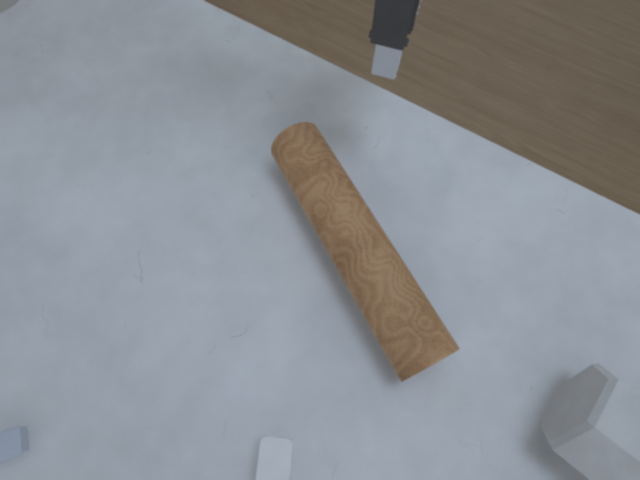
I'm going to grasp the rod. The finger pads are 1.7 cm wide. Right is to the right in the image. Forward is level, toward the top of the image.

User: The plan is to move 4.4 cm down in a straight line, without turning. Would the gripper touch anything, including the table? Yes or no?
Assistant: No
